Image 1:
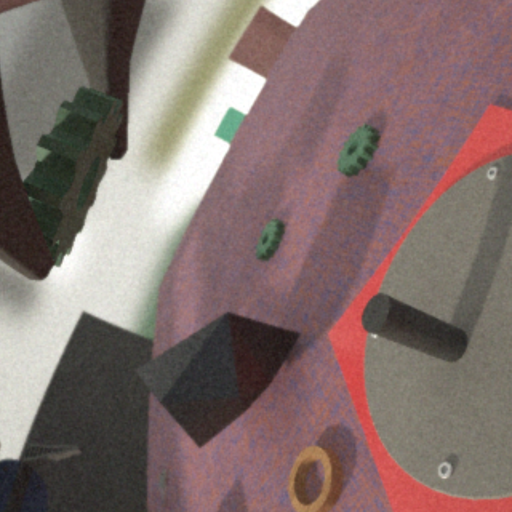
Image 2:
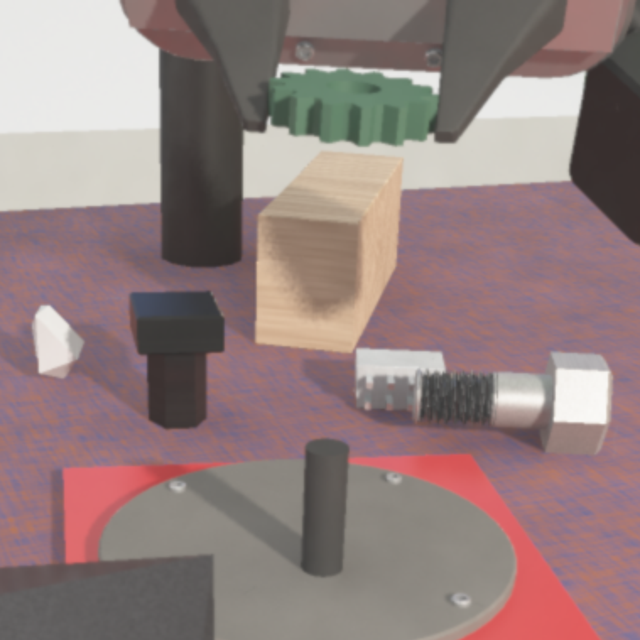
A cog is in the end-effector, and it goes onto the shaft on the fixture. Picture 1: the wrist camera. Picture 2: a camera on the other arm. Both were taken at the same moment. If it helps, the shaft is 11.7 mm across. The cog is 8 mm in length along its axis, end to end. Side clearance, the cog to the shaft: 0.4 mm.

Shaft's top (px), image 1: (375, 312)
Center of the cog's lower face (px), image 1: (88, 183)
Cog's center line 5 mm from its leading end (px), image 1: (68, 175)
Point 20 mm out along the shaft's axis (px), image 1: (316, 287)
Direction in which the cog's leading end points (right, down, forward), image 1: [0.87, 0.35, 0.34]
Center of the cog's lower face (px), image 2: (351, 124)
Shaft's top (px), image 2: (327, 447)
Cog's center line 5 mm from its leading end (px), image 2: (352, 101)
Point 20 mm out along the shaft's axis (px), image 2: (330, 374)
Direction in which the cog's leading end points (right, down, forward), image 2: [-0.07, 0.82, 0.57]
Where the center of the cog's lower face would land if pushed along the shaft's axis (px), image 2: (335, 446)
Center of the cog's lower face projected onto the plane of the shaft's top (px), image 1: (378, 316)

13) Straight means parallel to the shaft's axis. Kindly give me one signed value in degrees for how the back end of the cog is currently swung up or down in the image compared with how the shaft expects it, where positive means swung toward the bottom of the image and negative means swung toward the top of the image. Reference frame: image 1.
+4.2°

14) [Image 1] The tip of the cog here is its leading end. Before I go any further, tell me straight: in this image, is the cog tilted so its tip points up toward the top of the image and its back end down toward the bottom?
Yes

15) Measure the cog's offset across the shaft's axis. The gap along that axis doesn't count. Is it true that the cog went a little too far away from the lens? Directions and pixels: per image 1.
No

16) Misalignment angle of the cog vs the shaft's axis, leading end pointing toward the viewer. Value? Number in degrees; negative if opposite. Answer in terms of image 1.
1.0

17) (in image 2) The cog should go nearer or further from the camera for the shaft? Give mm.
Nearer, 1 mm.
